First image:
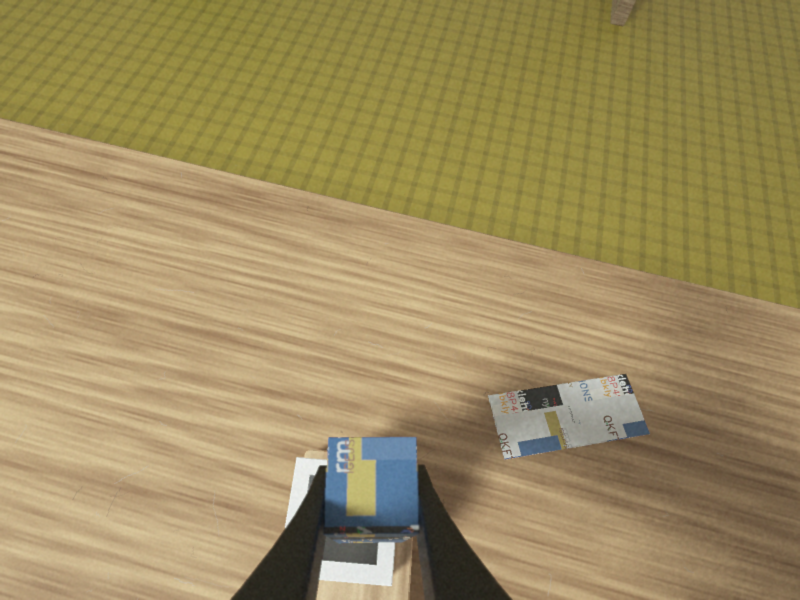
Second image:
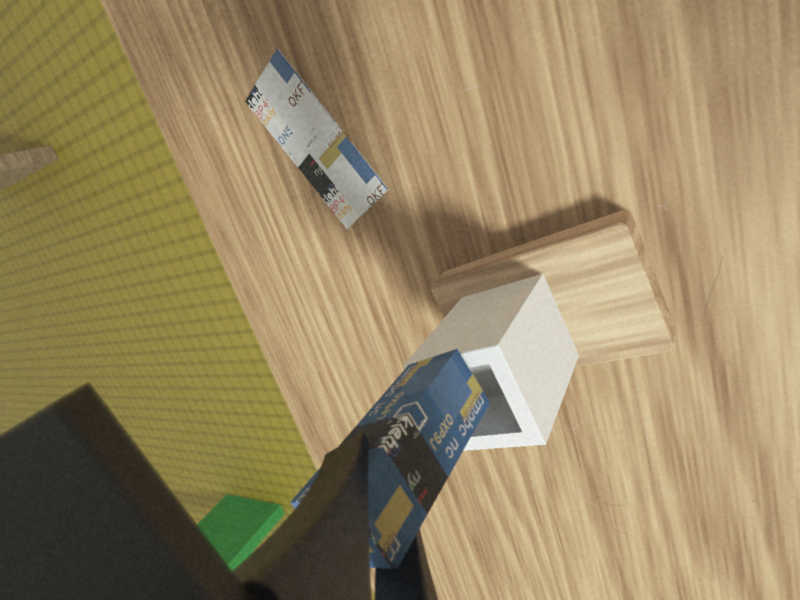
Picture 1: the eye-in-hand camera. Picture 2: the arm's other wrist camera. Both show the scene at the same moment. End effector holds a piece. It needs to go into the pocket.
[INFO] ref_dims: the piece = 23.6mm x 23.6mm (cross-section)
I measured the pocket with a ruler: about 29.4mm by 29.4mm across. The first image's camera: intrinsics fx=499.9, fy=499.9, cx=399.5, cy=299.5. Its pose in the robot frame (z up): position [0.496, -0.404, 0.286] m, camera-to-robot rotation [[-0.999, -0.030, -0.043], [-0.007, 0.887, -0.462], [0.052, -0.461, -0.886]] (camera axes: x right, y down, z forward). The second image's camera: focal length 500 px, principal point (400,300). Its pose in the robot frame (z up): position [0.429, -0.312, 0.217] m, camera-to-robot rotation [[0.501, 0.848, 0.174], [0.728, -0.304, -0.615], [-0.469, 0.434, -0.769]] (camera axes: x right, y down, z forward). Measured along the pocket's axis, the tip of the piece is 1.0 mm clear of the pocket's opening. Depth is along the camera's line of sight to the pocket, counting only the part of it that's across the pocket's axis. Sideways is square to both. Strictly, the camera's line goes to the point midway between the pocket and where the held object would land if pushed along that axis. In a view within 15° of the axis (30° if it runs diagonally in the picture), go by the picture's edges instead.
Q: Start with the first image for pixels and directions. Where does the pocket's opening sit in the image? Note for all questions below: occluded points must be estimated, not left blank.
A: (342,518)
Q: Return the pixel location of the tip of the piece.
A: (371,508)
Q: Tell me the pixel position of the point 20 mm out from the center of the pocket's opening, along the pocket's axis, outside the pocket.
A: (339,514)
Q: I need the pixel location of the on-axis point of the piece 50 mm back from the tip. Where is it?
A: (371,492)
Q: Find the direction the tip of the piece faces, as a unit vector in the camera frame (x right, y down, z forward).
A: [-0.06, 0.46, 0.89]
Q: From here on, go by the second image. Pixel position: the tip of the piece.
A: (448,383)
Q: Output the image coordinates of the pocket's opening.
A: (471,403)
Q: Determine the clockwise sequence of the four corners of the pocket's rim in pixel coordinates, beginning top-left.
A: (422,376), (489,363), (522,432), (455,438)
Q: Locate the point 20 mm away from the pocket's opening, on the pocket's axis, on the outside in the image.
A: (449,438)
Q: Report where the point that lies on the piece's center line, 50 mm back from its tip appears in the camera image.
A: (380,478)
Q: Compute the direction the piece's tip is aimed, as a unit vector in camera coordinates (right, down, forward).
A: [0.47, -0.43, 0.77]
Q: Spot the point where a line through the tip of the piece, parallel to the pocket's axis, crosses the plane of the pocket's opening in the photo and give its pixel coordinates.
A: (449,381)
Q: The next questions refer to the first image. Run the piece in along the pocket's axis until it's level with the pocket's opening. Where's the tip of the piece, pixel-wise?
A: (371,508)
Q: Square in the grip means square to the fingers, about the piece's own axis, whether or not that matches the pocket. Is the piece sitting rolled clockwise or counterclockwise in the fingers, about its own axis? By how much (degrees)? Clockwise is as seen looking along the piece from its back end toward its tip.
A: 0°
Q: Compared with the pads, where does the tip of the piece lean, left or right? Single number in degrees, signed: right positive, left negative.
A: 0
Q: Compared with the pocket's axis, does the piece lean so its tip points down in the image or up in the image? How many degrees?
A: 0°
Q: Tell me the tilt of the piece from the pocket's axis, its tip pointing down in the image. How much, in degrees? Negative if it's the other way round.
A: 0
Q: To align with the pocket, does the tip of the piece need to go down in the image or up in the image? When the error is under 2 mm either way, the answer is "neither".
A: Down
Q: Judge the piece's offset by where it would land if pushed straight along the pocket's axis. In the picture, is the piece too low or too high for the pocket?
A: It's too high in the picture.
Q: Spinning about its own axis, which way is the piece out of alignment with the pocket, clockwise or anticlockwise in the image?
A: It's out anticlockwise.
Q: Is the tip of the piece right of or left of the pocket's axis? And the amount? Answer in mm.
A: Right, 11 mm
